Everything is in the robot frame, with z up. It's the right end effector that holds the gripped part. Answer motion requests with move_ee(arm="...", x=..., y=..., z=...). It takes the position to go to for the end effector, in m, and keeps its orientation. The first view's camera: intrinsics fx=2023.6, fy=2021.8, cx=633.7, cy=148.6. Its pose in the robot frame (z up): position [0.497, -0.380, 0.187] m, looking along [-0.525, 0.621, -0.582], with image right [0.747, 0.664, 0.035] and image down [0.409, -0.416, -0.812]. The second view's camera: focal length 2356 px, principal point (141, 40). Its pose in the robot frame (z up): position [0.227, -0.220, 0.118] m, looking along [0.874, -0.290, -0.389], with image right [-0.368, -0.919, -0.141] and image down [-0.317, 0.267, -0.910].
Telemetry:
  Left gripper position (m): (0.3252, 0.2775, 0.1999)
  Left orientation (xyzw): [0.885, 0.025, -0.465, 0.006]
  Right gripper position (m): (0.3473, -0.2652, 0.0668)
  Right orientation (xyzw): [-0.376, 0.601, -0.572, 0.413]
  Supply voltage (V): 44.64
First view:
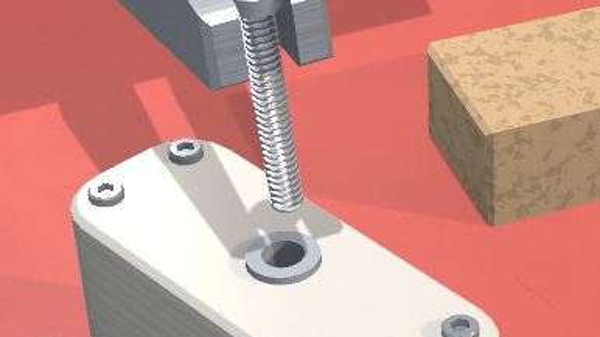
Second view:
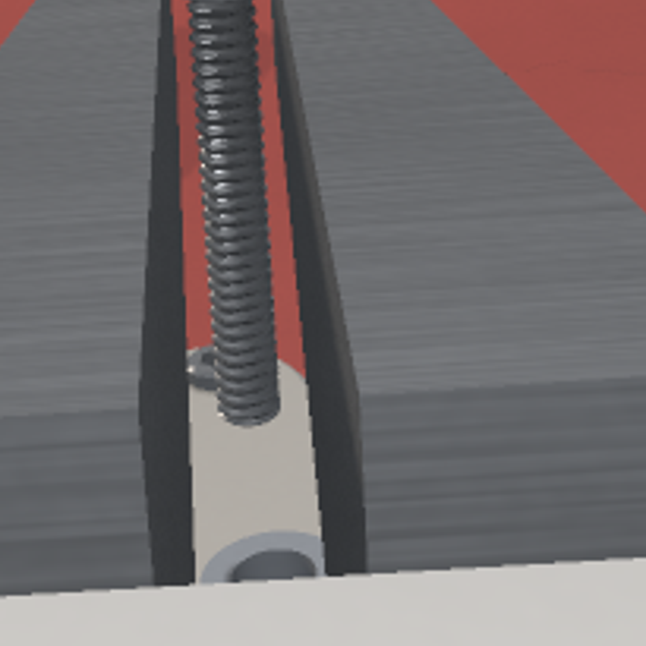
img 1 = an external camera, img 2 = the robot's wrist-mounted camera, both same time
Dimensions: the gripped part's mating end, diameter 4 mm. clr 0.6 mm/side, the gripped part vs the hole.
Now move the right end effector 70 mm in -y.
move_ee(arm="right", x=0.3473, y=-0.3352, z=0.0668)
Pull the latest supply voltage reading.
44.64 V
